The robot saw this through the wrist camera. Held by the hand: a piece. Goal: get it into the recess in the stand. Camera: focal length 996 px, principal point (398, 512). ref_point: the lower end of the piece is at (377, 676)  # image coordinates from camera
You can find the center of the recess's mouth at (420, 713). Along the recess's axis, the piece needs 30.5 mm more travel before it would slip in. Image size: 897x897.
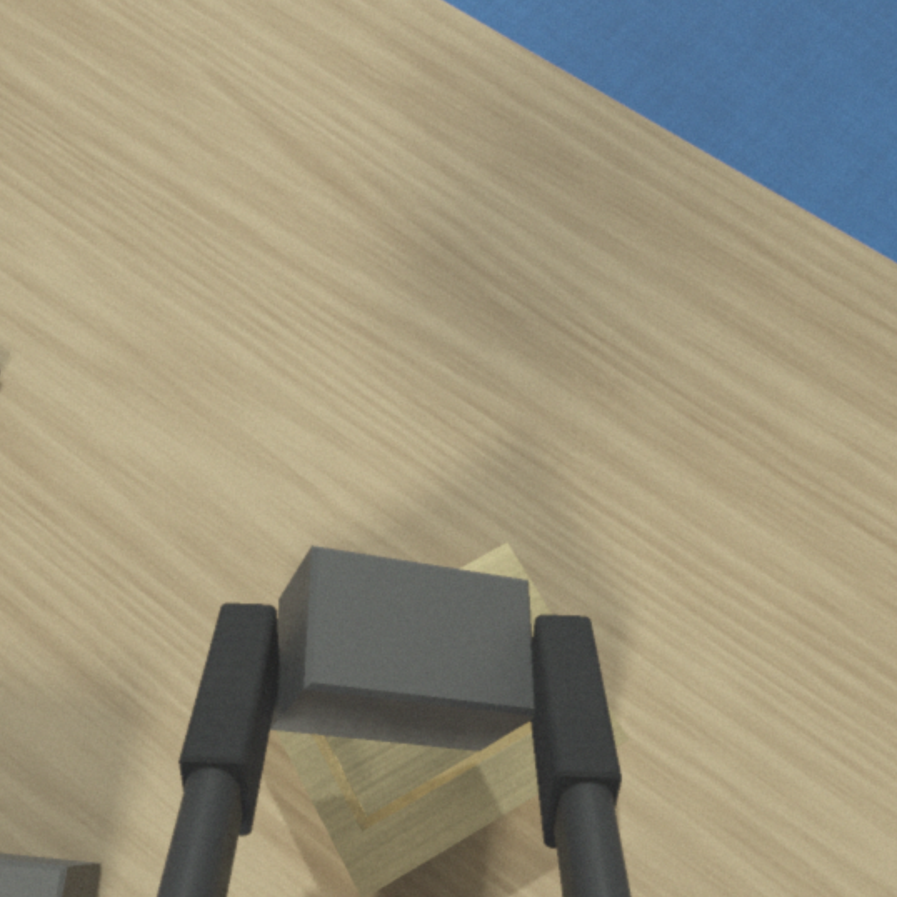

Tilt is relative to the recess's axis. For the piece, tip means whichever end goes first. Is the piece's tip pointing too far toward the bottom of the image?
Yes
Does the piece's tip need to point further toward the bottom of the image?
No
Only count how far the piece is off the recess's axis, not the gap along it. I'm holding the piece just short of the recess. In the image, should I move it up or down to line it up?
down
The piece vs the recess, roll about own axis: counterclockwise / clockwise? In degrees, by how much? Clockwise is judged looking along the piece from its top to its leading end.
clockwise, 31°
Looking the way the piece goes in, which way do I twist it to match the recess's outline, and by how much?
Counterclockwise, 31°
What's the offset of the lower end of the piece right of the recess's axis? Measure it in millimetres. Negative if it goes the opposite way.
-7.6
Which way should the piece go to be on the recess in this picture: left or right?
right
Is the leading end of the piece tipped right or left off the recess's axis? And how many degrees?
left, 20°
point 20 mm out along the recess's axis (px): (422, 700)
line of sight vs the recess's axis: 7°
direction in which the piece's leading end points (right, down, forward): [-0.33, 0.45, 0.83]
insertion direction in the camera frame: [0.01, 0.31, 0.95]
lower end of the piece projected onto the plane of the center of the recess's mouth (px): (381, 700)
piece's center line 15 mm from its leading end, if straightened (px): (375, 661)
